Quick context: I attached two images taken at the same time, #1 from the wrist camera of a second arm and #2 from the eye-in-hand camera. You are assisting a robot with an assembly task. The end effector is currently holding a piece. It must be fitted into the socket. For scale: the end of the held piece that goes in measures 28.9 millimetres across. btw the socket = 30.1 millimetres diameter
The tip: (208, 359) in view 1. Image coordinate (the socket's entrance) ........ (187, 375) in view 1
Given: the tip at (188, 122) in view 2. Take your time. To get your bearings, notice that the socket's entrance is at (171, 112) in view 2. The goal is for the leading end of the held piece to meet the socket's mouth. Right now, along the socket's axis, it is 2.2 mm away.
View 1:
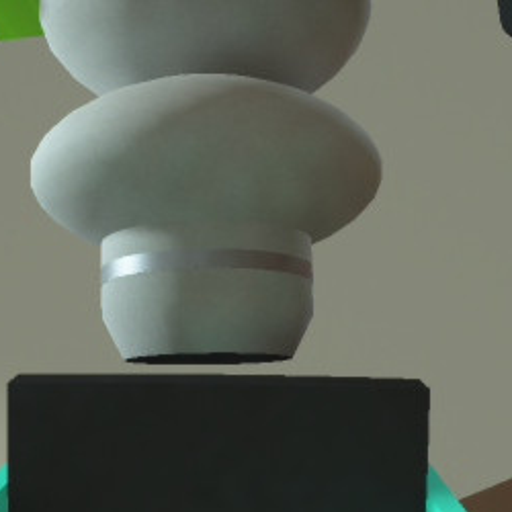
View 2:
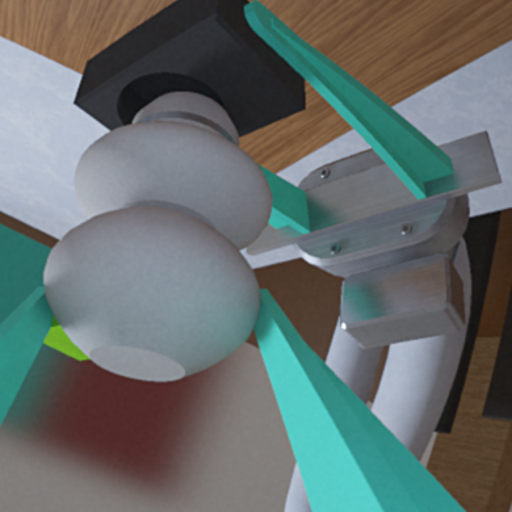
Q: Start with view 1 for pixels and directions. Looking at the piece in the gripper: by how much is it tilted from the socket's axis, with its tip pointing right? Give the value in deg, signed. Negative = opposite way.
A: 2
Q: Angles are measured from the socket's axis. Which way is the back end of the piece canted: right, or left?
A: It's canted left.
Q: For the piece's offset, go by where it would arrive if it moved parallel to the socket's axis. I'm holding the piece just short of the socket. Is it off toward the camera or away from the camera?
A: It's off toward the camera.
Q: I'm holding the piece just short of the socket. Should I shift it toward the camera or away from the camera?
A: I should shift it away from the camera.
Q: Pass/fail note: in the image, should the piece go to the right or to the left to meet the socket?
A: To the left
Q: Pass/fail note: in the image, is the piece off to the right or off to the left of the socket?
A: Off to the right
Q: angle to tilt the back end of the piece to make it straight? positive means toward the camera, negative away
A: +2°
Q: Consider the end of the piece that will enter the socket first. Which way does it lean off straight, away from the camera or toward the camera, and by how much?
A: Toward the camera, 2°
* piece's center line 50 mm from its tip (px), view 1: (204, 24)
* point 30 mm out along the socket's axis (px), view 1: (191, 169)
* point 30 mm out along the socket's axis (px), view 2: (155, 201)
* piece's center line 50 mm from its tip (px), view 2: (153, 284)
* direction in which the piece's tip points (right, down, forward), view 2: [0.17, -0.89, 0.42]
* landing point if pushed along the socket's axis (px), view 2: (189, 116)
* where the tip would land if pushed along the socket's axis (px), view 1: (207, 375)
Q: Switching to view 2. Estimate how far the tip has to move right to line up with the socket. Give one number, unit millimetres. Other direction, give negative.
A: -5.1
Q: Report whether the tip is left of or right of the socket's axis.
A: right
